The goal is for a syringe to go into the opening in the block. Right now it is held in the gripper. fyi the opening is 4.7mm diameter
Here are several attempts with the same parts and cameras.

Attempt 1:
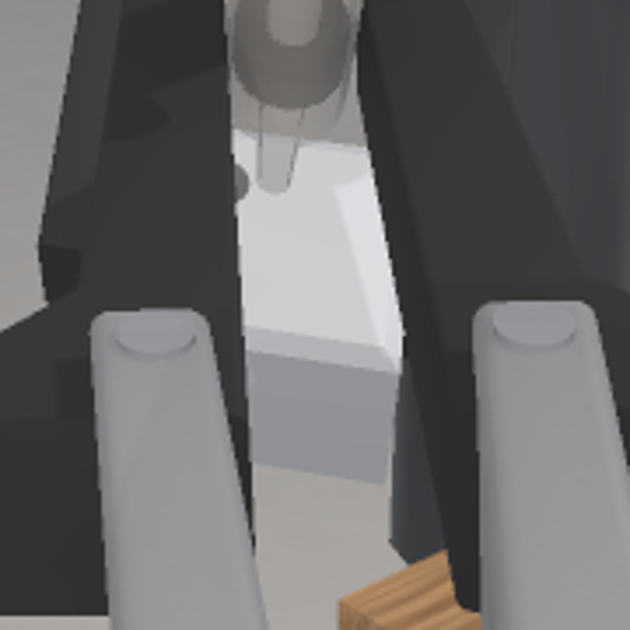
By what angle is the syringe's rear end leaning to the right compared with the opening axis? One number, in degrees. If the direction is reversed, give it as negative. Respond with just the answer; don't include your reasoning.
2.9
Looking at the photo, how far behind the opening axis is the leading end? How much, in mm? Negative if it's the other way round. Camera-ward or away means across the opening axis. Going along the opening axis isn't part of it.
-3.9
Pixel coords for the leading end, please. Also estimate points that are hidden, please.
(274, 178)
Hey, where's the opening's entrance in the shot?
(226, 182)
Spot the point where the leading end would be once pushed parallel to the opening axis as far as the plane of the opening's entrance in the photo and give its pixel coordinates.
(273, 219)

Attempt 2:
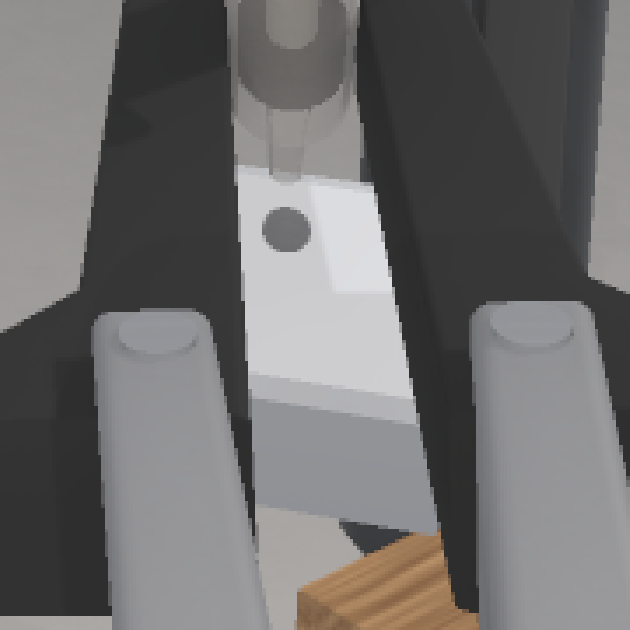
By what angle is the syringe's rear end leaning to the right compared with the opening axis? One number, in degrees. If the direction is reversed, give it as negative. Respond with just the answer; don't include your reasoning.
-1.7
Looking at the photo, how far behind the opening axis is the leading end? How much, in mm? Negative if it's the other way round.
3.9
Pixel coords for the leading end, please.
(286, 168)
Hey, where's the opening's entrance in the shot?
(286, 229)
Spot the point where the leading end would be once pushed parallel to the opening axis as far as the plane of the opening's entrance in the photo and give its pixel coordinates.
(283, 191)

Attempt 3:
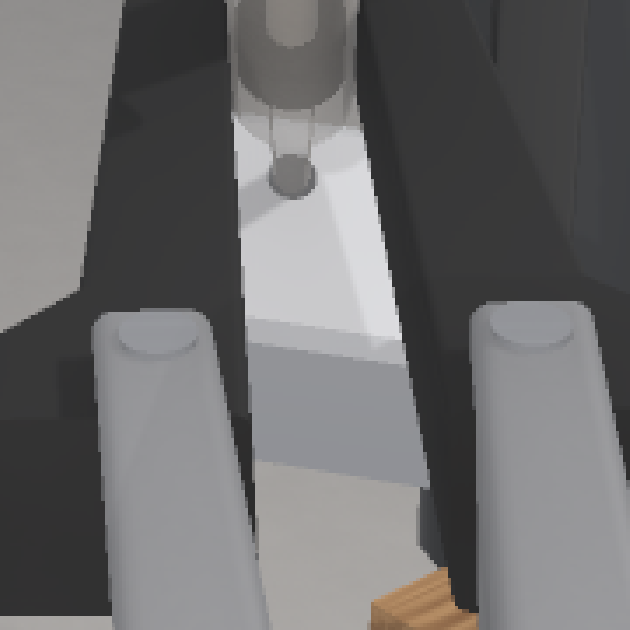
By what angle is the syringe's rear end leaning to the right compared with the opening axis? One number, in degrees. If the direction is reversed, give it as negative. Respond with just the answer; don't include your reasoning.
-0.3
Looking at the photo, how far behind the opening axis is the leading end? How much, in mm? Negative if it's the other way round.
-0.1
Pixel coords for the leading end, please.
(291, 177)
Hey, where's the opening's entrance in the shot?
(292, 176)
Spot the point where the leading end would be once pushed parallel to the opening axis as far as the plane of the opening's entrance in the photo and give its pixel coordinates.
(291, 177)

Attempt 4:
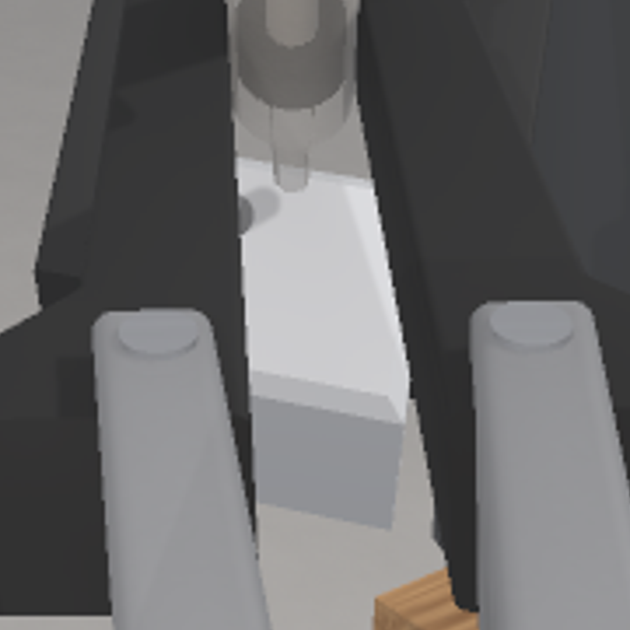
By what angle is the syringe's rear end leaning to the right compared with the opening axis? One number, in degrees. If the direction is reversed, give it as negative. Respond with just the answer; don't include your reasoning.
0.2
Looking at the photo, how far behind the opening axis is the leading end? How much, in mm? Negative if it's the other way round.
2.8
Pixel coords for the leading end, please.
(291, 177)
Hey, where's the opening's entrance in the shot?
(229, 214)
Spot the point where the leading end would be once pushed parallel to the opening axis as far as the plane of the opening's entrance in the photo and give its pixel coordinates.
(291, 187)

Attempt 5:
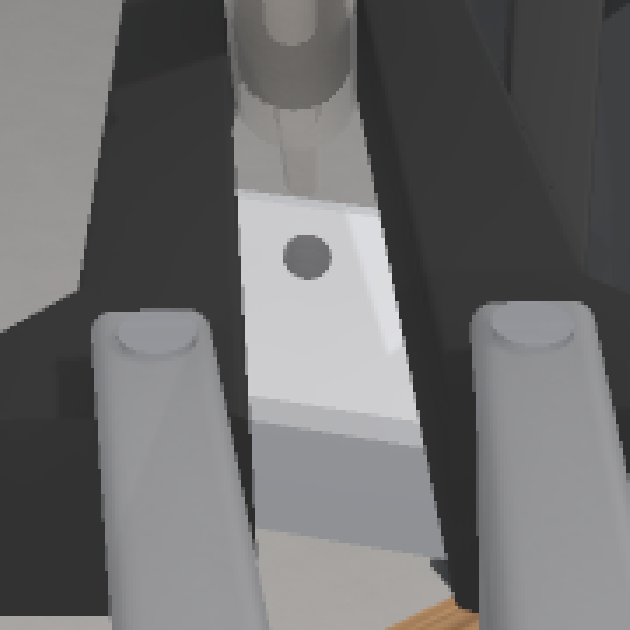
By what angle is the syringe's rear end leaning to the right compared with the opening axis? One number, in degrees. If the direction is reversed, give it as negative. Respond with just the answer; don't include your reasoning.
-2.2
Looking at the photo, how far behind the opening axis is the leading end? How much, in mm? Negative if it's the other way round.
3.9
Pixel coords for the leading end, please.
(302, 181)
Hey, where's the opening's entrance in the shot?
(307, 256)
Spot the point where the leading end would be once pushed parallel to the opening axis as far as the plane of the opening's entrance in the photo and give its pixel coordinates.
(302, 218)

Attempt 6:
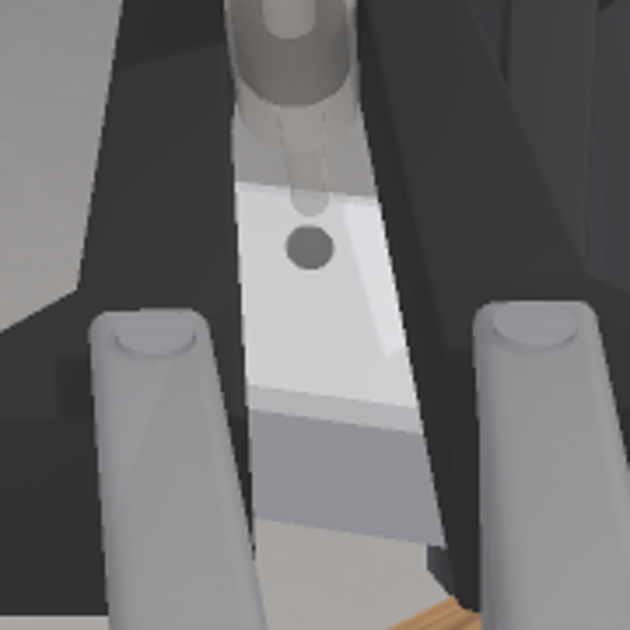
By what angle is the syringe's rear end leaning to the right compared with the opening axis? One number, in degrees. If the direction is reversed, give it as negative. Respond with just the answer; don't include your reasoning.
-3.9
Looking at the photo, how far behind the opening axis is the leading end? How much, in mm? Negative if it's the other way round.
0.2
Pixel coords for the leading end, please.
(310, 201)
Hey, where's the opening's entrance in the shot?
(309, 247)
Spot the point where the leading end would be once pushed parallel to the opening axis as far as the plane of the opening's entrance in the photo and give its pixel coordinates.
(309, 245)

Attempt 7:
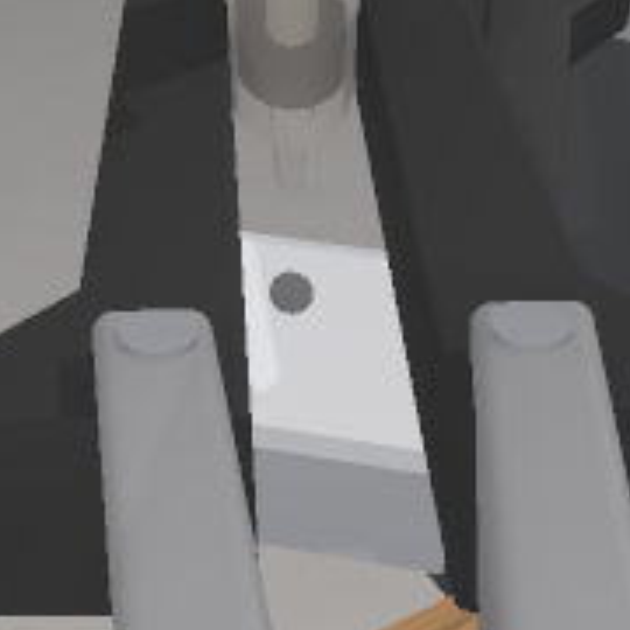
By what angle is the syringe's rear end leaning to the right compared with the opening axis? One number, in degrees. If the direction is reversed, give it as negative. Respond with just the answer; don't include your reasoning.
0.0
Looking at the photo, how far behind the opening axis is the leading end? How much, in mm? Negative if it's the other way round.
0.0
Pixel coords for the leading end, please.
(291, 177)
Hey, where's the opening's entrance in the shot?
(291, 292)
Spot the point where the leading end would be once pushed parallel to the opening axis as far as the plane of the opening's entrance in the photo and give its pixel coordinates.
(291, 292)

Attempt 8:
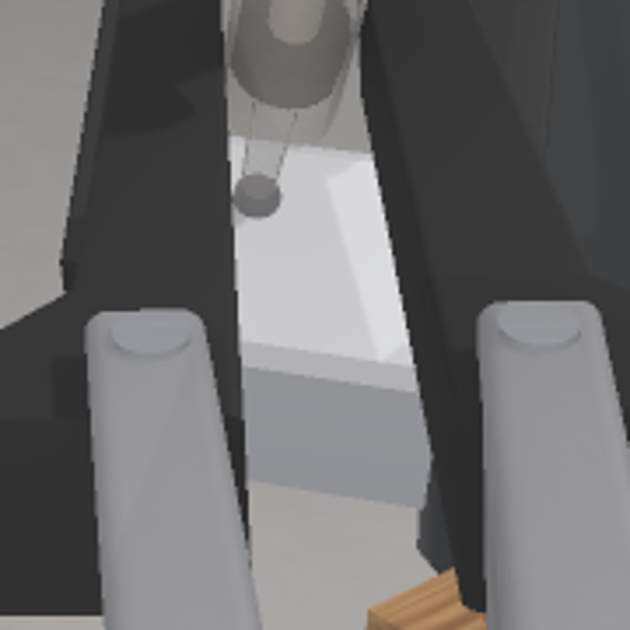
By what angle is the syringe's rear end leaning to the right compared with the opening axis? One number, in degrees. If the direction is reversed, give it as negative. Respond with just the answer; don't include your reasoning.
6.8
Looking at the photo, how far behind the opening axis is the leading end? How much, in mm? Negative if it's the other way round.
0.1
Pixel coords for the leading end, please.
(258, 183)
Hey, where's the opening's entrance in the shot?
(256, 196)
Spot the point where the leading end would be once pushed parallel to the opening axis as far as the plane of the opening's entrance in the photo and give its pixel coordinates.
(258, 195)
